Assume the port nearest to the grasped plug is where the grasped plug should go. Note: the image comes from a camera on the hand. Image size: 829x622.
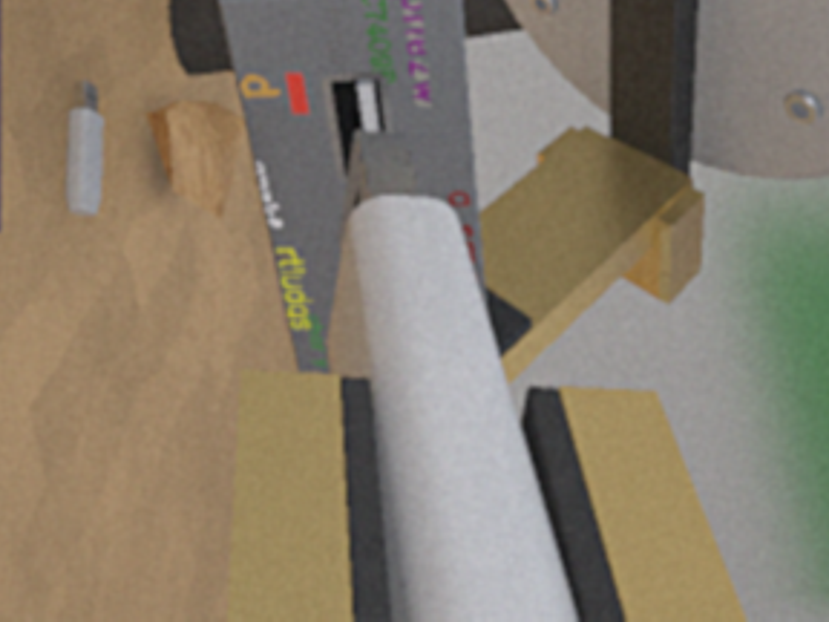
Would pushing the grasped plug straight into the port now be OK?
Not yet. Tilt the grasped plug's rear end 8° to the left and 4° away from the viewer, pivoting on its leading end. Twist it 15° anticlockwise, as seen from its rear end. Shift the grasped plug 1 mm to the left and 2 mm away from the viewer. Then push it straight in.

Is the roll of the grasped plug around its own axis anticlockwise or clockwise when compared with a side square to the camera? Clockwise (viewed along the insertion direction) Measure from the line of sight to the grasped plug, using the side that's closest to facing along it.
clockwise

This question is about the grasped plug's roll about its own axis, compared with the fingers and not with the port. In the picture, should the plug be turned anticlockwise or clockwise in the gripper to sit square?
anticlockwise

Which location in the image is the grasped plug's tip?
(370, 184)

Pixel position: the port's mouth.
(361, 129)

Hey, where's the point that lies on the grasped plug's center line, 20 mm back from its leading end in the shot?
(405, 363)

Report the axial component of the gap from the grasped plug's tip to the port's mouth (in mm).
10

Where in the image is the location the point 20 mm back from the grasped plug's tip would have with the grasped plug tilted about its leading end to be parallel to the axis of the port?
(365, 376)

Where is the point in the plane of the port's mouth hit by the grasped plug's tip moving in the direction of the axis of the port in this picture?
(372, 115)

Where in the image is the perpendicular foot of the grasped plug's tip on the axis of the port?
(358, 198)

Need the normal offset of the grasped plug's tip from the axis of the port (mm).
2
